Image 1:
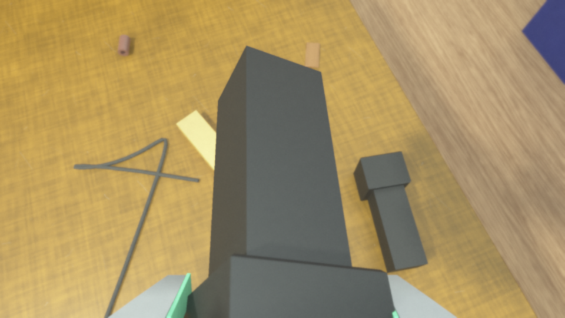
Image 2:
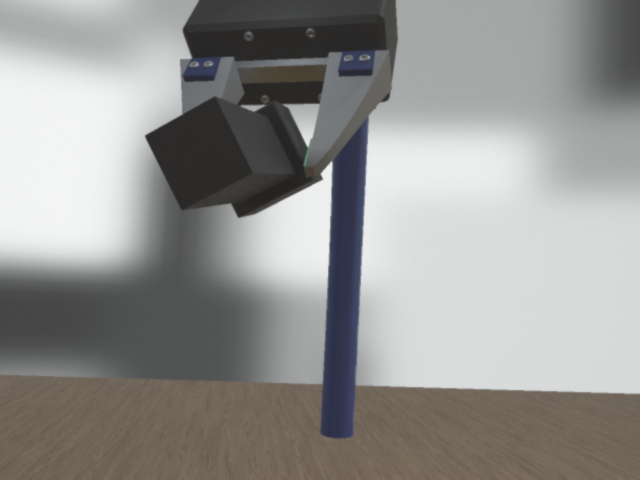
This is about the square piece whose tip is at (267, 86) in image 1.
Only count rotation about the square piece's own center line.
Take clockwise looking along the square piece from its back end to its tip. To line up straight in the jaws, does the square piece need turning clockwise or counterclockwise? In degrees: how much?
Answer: Counterclockwise, 27°
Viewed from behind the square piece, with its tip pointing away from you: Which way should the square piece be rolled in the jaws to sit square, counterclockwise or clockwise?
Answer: Counterclockwise
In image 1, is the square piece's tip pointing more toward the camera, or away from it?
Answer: Away
